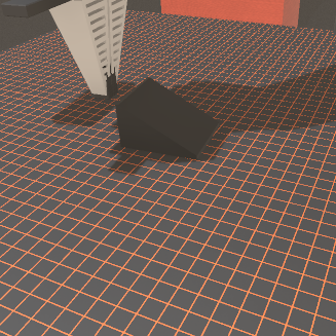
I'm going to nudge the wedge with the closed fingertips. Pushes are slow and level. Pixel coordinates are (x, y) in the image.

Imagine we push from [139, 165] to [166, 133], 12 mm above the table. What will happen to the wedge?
It slides, and turns counterclockwise by about 5° (seen from above).
